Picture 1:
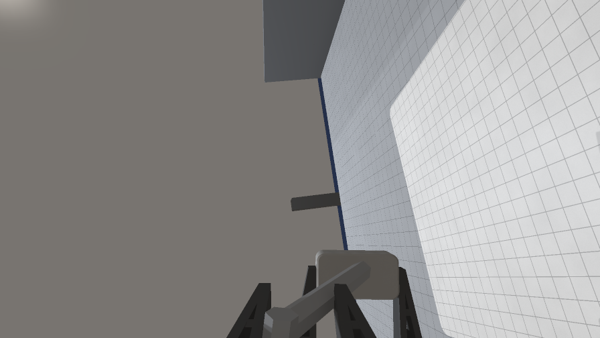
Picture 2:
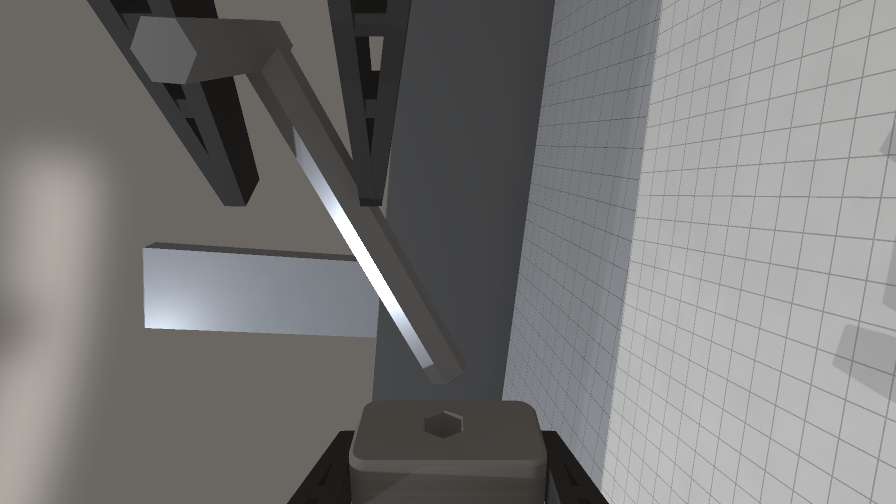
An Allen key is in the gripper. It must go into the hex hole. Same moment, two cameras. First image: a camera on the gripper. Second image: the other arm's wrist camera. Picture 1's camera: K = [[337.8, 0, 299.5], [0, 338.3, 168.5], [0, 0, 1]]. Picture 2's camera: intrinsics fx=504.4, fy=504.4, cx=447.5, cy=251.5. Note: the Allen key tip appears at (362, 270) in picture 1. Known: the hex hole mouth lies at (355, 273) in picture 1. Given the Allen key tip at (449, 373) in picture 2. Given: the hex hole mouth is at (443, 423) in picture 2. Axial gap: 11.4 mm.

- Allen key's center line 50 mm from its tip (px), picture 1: (324, 298)
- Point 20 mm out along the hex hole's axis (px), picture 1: (362, 281)
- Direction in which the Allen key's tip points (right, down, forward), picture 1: [0.45, 0.05, 0.89]
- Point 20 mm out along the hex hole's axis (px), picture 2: (443, 350)
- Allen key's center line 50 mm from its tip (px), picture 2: (346, 195)
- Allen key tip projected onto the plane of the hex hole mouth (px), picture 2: (449, 413)
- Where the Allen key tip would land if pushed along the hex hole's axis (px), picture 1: (358, 266)

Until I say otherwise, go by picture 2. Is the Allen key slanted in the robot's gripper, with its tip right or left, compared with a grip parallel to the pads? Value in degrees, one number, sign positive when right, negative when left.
+26

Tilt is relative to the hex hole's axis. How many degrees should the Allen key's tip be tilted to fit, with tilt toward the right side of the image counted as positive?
-26°

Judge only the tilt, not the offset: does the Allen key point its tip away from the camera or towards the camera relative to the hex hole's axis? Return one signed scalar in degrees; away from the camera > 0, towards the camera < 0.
+3

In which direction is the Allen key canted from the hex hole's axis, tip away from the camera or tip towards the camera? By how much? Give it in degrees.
Away, 3°

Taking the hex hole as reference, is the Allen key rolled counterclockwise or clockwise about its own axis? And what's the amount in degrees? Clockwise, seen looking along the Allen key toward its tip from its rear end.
Clockwise, 8°

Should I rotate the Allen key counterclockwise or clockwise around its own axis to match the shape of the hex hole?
Counterclockwise

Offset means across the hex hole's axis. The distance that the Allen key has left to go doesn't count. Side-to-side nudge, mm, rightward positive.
-2 mm

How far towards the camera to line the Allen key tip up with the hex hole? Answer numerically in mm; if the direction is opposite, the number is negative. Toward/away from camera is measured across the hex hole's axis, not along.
+4

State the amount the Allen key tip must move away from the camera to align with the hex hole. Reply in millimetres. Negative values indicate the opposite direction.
-4
